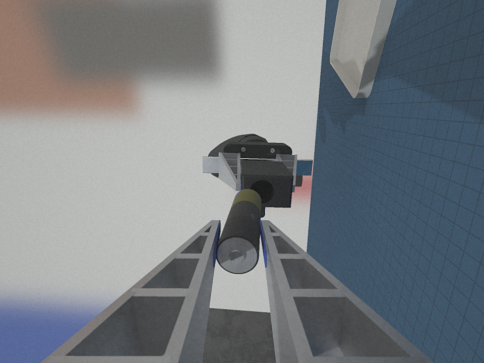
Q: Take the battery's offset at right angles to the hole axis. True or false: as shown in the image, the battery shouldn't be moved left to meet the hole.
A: True
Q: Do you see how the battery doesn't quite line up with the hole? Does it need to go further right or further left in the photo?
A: It needs to go further right.
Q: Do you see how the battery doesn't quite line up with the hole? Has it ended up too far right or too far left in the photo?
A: It's ended up too far left.
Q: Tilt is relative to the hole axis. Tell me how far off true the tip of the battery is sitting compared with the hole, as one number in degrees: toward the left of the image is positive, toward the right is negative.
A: -5°
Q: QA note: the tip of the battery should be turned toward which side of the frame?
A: Left
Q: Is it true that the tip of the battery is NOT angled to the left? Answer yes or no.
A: yes
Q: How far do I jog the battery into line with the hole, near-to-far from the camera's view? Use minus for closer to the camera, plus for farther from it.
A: +4 mm
